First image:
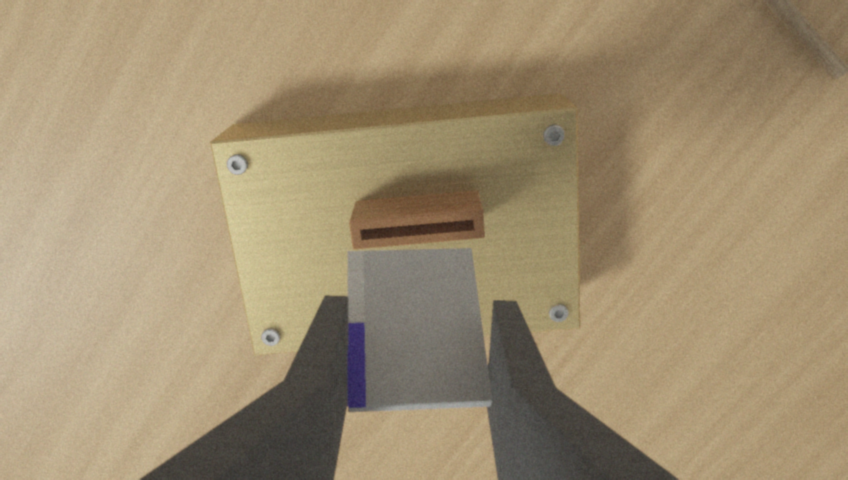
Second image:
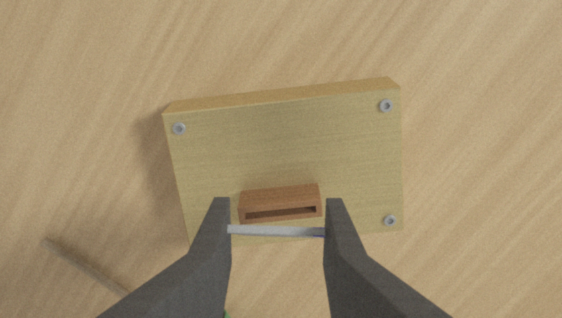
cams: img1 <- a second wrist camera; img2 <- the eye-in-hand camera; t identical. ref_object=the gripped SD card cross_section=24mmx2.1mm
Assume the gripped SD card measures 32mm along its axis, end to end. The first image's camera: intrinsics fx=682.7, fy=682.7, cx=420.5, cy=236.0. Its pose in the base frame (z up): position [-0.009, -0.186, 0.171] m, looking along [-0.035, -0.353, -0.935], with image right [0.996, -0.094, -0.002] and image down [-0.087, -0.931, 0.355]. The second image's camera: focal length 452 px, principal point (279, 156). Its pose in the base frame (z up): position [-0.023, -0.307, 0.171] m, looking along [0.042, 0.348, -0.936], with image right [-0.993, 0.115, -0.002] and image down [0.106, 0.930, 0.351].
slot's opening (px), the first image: (417, 230)
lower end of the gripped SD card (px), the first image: (409, 252)
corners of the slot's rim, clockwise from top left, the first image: (359, 229), (474, 219), (474, 230), (361, 240)
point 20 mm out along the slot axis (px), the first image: (416, 267)
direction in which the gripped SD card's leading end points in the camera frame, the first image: [-0.07, -0.79, 0.61]
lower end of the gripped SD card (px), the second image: (284, 233)
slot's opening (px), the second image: (280, 212)
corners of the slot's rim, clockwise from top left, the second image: (244, 213), (315, 205), (316, 212), (245, 219)
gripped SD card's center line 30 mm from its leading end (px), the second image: (276, 230)
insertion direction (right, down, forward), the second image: [0.00, -0.35, 0.94]
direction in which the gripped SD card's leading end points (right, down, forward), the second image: [0.08, 0.19, 0.98]
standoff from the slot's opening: 13.4 mm
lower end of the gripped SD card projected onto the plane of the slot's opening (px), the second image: (284, 213)
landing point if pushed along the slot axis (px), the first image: (410, 228)
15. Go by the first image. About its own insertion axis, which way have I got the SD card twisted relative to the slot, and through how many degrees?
Clockwise, through 7.1 degrees.
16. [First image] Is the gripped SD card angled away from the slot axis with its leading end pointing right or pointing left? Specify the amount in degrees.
left, 5.0°
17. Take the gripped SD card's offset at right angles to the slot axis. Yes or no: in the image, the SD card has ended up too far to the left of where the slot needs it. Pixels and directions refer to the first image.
Yes
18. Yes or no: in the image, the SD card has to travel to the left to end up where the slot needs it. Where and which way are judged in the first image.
No
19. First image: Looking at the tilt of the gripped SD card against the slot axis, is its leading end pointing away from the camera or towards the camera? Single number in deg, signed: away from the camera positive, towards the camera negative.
-31.6
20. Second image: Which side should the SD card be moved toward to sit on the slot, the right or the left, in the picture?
left
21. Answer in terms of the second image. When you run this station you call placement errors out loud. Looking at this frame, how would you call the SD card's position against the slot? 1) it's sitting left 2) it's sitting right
2
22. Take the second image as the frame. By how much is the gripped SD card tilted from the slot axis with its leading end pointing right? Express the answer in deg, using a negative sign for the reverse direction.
4.2
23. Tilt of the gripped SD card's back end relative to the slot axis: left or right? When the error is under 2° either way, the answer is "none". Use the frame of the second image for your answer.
left
